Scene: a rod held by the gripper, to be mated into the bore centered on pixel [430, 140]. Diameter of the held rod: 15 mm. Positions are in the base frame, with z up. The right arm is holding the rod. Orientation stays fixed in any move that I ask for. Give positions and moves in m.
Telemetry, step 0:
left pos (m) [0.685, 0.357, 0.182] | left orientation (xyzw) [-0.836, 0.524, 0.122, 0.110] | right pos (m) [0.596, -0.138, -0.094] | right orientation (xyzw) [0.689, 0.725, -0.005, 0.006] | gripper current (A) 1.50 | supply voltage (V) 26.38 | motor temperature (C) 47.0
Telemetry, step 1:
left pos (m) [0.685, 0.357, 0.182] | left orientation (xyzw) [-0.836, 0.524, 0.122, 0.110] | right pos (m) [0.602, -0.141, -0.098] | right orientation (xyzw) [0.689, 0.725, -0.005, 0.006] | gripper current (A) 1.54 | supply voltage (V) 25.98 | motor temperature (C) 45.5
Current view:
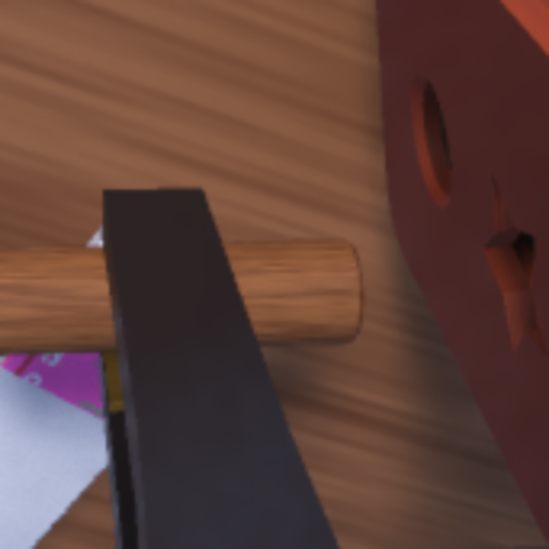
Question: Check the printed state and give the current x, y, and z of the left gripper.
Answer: [0.685, 0.357, 0.182]
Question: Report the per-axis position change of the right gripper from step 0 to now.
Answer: [0.006, -0.003, -0.004]
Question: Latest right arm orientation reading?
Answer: [0.689, 0.725, -0.005, 0.006]
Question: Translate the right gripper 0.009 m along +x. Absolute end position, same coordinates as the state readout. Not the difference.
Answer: [0.611, -0.141, -0.098]
